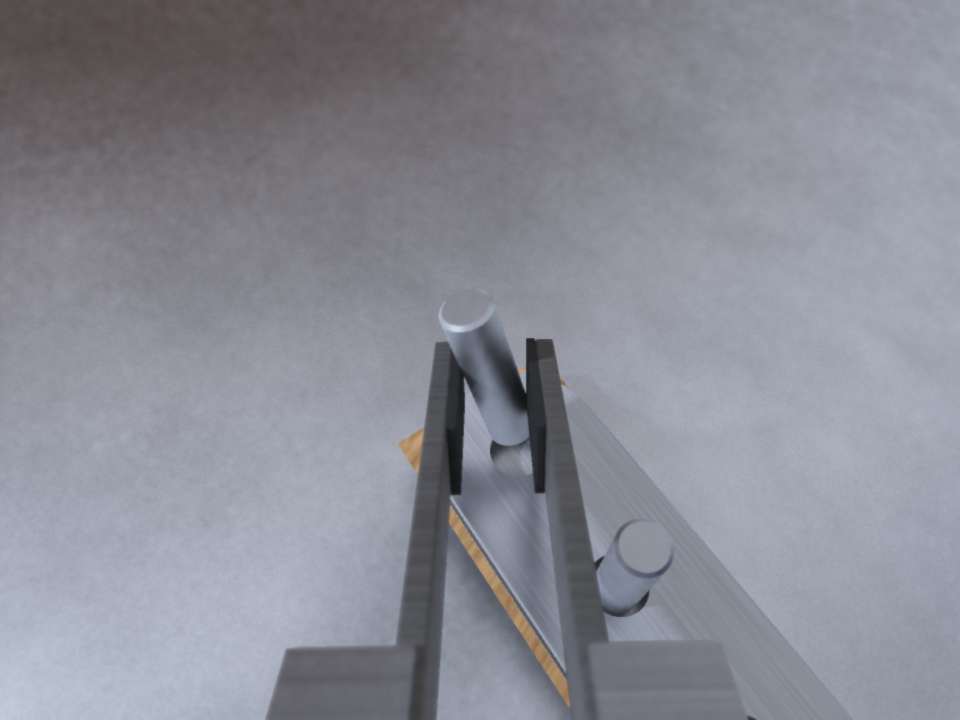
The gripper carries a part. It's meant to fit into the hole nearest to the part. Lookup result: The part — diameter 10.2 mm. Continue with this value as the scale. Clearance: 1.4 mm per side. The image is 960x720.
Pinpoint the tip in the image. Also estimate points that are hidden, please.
(512,427)
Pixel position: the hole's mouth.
(517,450)
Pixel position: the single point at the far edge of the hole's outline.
(518,424)
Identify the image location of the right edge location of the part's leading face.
(532,425)
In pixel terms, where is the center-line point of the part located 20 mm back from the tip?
(489,369)
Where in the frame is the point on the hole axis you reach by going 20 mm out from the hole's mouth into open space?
(519,412)
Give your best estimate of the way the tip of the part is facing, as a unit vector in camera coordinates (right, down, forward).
[0.25, 0.63, 0.74]
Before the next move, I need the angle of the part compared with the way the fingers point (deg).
71
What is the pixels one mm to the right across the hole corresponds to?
4.3
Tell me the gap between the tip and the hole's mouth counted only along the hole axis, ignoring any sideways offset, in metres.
0.0136
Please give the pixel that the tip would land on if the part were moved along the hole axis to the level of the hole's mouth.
(511,451)
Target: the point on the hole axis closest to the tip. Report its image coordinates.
(518,425)
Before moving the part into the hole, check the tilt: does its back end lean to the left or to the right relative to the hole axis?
left
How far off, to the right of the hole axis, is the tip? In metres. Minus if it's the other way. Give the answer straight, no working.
-0.0014
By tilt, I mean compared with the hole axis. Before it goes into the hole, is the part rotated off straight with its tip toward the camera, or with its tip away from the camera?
It's rotated with its tip toward the camera.
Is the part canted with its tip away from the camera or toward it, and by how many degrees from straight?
Tip toward the camera, 9°
